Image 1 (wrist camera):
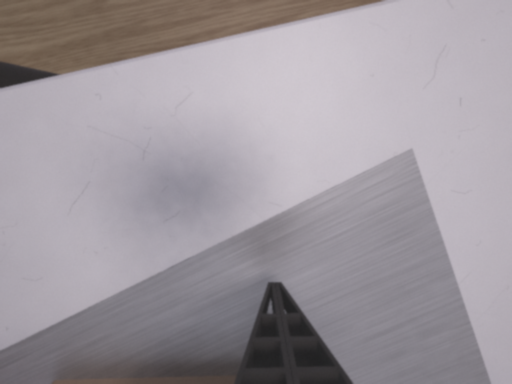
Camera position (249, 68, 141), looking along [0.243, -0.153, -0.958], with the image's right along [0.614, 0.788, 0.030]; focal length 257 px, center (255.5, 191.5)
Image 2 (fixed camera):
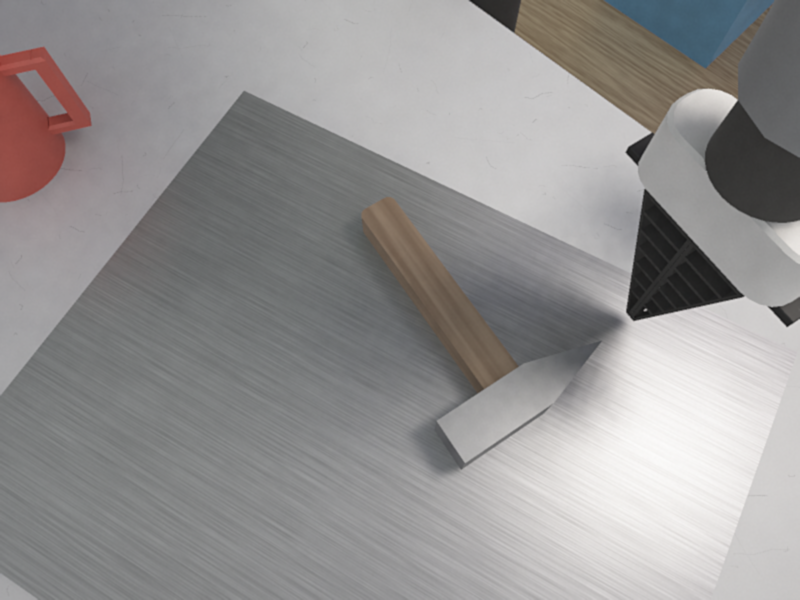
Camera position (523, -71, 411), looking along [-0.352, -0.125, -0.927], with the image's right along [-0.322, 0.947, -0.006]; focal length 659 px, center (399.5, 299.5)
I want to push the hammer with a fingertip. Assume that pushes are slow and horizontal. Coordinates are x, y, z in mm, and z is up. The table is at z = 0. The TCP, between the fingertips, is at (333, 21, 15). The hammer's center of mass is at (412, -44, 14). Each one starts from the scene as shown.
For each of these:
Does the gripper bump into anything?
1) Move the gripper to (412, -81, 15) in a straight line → Yes.
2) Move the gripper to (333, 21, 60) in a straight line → No.
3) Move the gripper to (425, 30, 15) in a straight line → No.
